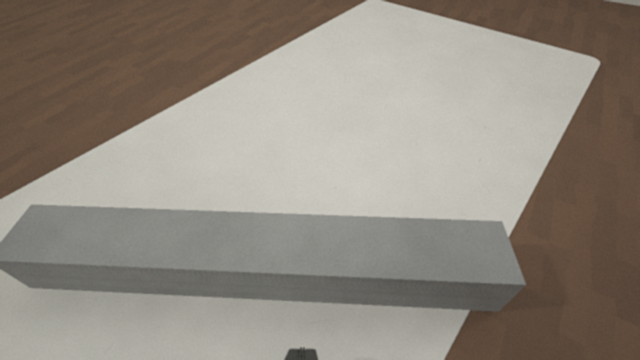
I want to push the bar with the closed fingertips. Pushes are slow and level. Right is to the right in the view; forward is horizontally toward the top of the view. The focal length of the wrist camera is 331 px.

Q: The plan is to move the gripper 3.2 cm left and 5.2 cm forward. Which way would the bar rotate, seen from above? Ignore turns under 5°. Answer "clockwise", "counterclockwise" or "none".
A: none
